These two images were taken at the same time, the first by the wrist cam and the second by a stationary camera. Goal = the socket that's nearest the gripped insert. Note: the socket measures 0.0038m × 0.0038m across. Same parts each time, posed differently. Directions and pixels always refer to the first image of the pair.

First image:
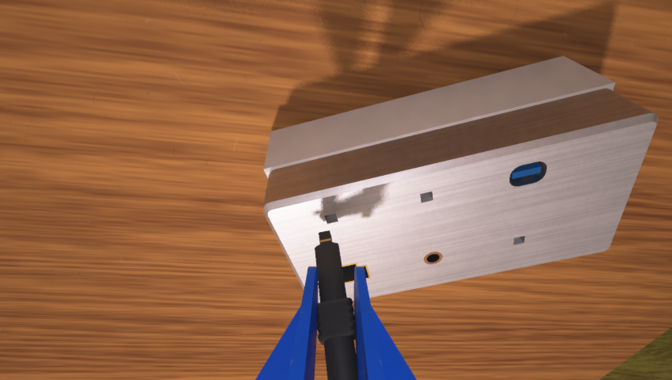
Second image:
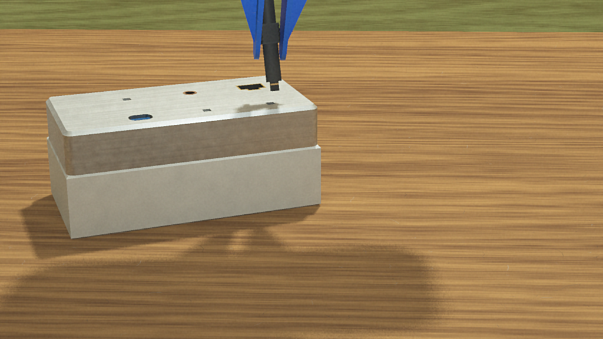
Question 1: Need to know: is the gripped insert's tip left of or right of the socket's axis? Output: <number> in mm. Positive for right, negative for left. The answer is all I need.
-2.3
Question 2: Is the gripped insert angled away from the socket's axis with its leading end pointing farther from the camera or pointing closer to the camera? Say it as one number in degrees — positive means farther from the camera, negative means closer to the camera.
-14
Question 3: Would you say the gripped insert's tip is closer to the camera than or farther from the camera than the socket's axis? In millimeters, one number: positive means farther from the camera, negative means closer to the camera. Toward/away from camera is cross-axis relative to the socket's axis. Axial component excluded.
1.1

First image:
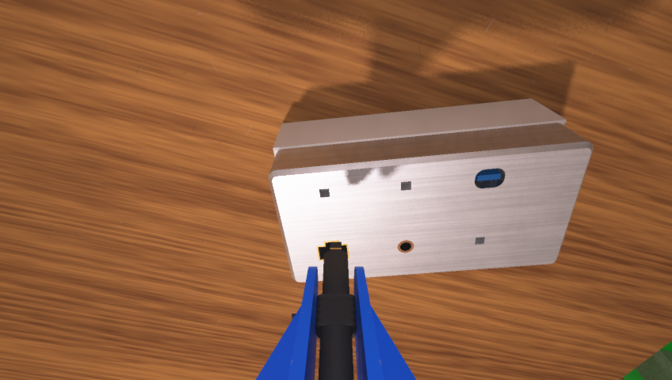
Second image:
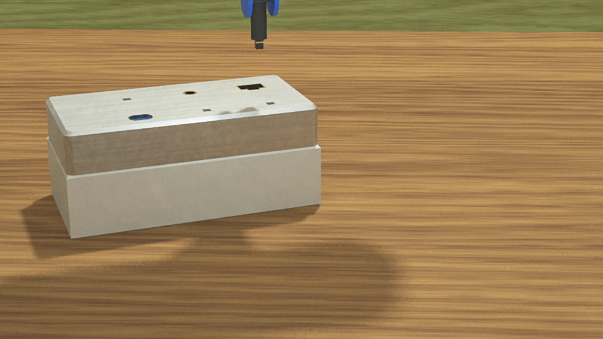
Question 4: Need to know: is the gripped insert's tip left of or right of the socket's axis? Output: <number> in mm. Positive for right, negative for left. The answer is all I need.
4.4
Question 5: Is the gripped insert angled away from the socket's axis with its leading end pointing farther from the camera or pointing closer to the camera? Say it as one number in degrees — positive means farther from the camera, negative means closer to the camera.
0
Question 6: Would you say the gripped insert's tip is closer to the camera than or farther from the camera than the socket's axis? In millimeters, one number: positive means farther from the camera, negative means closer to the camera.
3.5

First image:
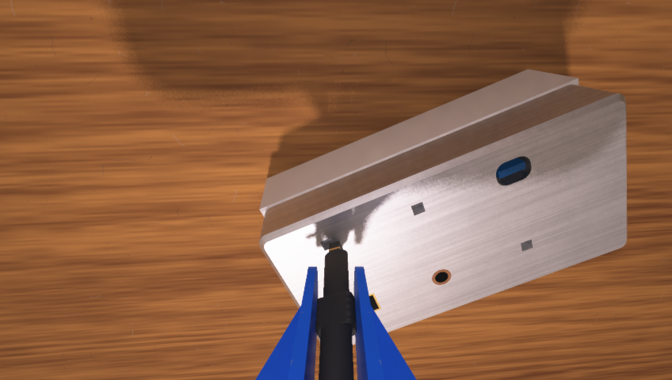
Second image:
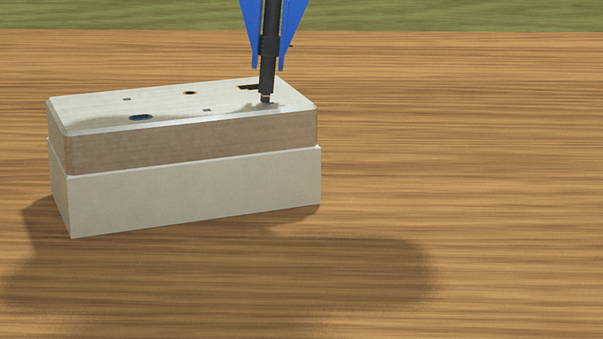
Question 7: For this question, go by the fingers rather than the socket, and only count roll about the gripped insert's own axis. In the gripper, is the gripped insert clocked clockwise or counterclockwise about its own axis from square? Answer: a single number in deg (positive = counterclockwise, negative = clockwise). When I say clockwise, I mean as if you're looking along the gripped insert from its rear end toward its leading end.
21
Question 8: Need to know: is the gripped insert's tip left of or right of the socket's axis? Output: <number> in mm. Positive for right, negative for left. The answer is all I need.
2.6
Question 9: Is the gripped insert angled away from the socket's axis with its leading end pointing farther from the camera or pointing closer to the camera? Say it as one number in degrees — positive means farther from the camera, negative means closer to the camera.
-6
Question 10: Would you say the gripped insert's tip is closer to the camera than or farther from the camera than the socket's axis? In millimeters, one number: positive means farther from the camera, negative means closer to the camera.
0.6
